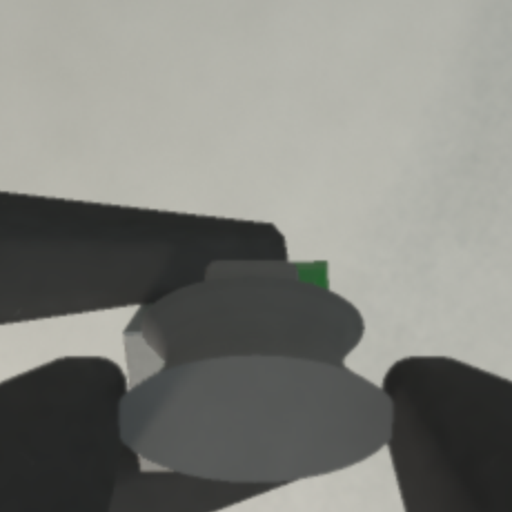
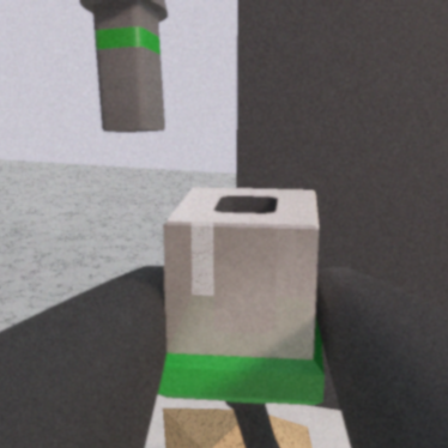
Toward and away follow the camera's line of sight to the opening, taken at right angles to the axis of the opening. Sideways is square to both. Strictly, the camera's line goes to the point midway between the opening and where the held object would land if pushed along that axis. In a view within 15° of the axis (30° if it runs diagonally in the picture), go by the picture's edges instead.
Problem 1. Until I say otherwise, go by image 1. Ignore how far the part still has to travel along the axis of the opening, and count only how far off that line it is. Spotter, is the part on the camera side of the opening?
Yes
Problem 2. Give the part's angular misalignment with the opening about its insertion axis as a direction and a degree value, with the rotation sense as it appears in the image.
clockwise 4.7 deg
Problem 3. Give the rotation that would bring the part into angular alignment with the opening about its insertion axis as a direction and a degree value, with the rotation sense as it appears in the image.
anticlockwise 4.7 deg
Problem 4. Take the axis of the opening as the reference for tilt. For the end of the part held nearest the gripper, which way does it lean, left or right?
right
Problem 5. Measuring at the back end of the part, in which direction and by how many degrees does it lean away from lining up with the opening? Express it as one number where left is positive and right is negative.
-5.6°
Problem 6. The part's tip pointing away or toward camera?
away
